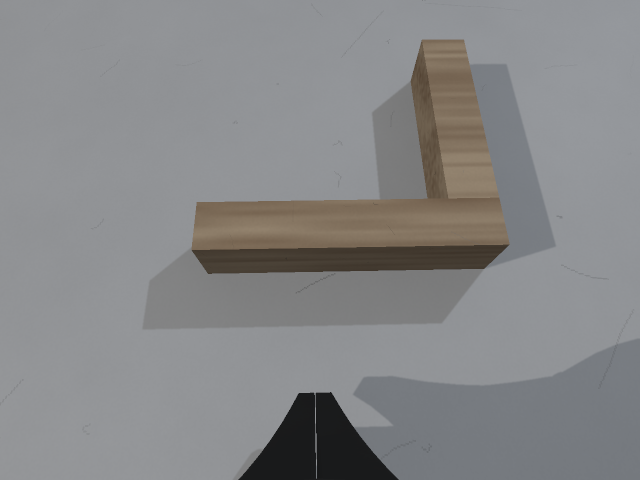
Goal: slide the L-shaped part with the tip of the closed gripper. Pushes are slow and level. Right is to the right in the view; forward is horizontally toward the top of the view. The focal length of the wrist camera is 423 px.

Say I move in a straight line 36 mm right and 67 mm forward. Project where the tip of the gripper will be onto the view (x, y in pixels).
(425, 180)

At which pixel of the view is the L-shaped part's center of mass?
(393, 189)

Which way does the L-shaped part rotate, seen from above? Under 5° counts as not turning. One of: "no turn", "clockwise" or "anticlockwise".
anticlockwise
